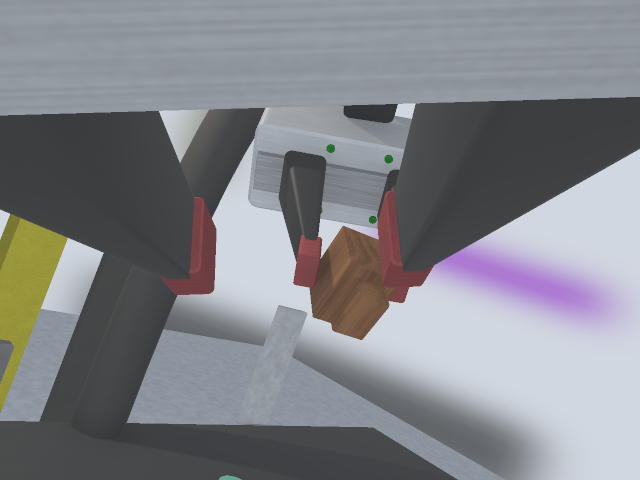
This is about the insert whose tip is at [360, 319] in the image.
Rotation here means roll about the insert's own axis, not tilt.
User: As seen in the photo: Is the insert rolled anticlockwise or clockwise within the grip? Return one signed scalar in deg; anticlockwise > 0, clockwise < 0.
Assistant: -19

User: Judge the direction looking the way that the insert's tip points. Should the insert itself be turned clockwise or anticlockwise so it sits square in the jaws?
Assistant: Clockwise

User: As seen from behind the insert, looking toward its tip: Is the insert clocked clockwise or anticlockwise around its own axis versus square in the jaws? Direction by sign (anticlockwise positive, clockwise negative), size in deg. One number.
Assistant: 19

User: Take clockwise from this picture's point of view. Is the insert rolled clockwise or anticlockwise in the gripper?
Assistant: Clockwise
